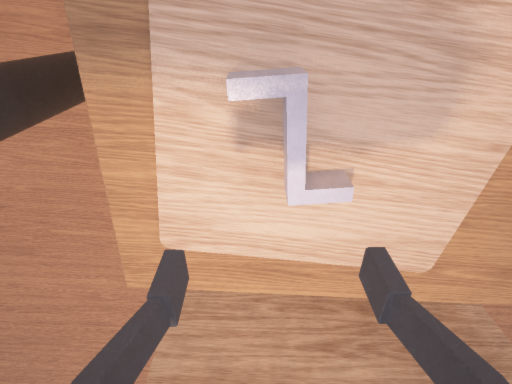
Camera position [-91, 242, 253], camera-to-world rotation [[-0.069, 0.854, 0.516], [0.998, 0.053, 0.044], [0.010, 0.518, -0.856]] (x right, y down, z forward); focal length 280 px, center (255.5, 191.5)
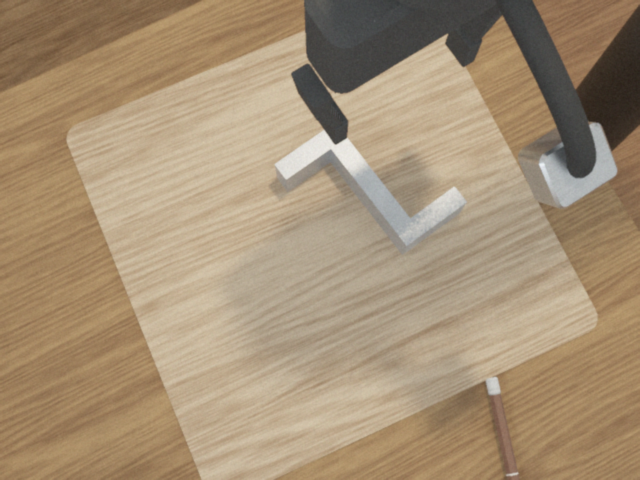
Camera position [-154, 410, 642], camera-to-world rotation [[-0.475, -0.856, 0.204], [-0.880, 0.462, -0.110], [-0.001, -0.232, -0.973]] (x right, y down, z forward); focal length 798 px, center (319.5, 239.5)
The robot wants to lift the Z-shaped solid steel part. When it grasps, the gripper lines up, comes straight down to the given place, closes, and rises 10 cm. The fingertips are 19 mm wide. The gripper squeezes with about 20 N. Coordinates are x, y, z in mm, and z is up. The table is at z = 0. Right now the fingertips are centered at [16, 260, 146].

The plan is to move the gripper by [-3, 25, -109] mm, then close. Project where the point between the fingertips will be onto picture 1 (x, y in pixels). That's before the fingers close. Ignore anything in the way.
[295, 168]

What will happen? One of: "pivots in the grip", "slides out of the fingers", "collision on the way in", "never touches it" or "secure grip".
never touches it

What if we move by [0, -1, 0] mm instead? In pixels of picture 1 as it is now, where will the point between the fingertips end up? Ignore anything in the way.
[273, 263]

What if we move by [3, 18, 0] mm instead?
[307, 268]

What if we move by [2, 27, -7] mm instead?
[321, 258]

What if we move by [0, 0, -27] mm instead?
[271, 230]
